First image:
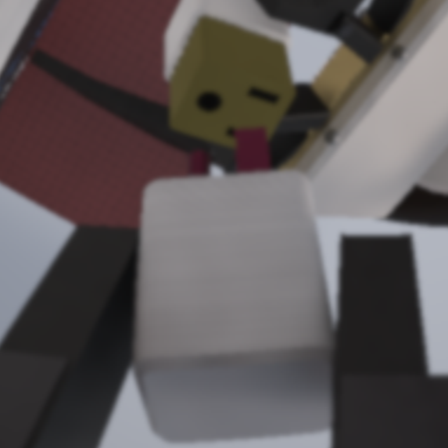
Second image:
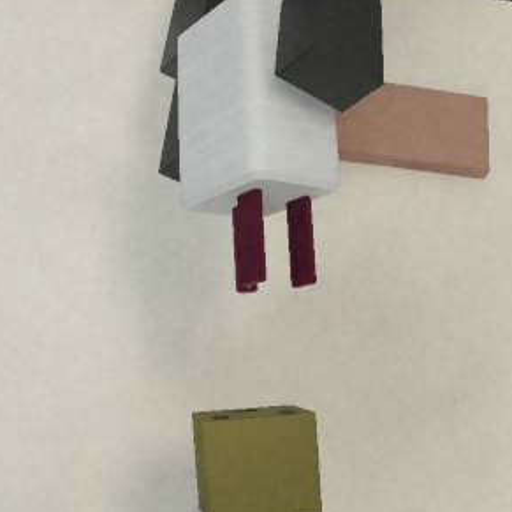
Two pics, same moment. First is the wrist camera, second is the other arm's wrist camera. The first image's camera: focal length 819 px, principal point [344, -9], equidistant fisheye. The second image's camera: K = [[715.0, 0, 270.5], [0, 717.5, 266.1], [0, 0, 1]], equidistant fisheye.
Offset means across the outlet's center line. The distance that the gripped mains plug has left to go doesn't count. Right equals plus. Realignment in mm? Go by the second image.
-4.5 mm
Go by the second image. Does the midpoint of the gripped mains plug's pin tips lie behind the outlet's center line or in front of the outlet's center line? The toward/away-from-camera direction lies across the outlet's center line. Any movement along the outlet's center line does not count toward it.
Behind
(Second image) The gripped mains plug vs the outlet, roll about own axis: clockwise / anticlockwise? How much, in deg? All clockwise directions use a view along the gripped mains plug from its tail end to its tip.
Anticlockwise, 28 degrees
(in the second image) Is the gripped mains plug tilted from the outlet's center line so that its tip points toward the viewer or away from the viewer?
Toward
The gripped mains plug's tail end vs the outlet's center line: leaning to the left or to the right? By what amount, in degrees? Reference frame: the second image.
Right, 1 degree
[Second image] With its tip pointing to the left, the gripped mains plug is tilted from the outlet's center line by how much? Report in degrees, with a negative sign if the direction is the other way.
1
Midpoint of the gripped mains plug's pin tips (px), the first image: [227, 155]
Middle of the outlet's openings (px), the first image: [232, 109]
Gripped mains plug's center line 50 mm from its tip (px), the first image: [237, 350]
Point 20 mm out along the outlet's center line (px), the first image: [238, 166]
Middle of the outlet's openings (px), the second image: [249, 412]
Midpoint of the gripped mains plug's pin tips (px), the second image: [264, 288]
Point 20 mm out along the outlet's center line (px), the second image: [243, 310]
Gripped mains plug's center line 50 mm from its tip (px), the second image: [251, 63]
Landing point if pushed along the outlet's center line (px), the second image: [272, 408]
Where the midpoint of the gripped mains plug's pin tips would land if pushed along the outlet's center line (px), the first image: [221, 85]
